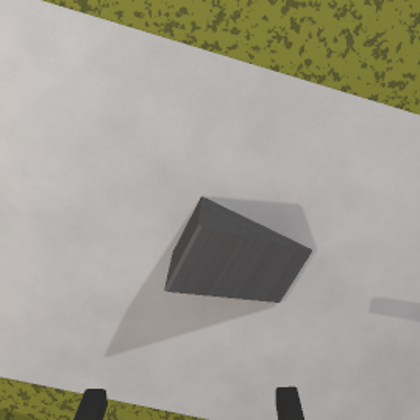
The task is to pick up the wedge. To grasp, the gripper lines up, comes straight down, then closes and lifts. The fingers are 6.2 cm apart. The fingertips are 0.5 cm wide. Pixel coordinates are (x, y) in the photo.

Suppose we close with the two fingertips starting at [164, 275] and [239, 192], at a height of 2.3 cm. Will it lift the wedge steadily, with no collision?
Yes.
